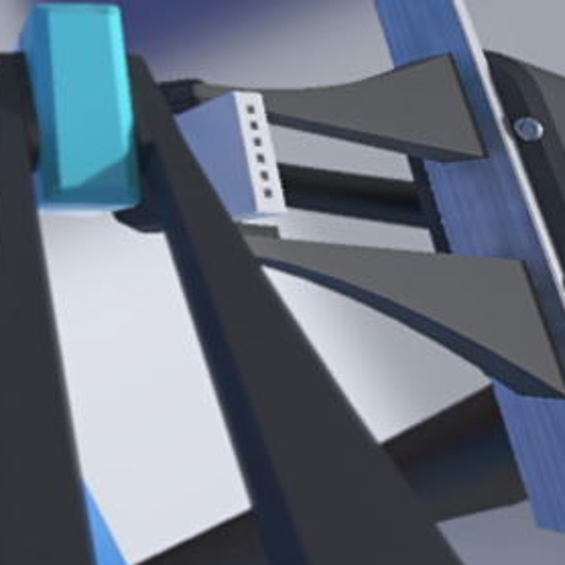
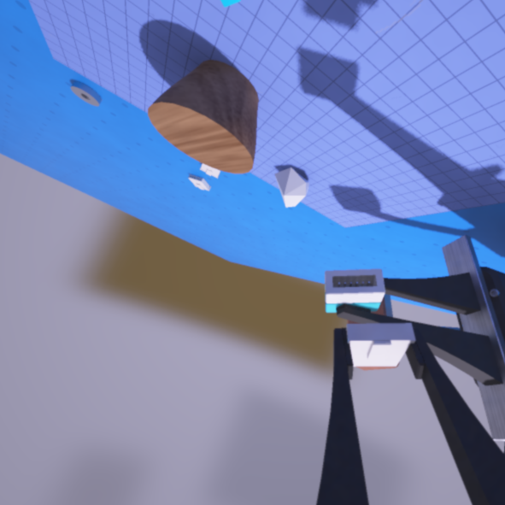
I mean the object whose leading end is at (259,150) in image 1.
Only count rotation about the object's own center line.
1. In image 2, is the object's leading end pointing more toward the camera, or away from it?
Away
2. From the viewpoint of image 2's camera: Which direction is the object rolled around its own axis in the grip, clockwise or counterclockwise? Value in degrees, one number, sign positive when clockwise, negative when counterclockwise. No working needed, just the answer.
0.0
